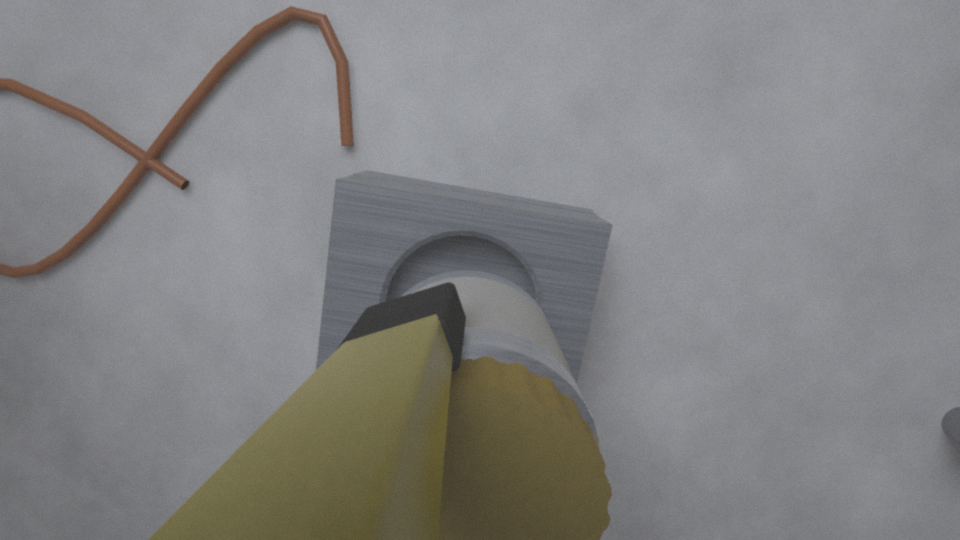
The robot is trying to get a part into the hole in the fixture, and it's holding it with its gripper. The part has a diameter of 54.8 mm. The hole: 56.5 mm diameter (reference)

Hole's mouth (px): (461, 312)
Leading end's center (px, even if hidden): (465, 352)
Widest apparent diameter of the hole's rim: 154 px
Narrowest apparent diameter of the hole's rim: 147 px
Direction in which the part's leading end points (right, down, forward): [-0.04, -0.26, 0.96]
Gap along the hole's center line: 29.8 mm
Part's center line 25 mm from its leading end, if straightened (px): (464, 387)
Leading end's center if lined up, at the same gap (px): (459, 341)
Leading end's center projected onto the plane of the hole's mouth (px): (466, 322)

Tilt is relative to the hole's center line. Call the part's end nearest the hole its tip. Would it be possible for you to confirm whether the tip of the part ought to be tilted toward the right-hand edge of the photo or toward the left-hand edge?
It ought to be tilted toward the right-hand edge.

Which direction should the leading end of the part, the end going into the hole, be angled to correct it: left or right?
right

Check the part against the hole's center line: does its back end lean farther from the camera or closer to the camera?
Farther

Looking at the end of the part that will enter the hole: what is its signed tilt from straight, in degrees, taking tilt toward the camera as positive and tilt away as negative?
2.3°

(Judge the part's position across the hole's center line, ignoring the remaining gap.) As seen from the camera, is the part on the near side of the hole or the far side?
far
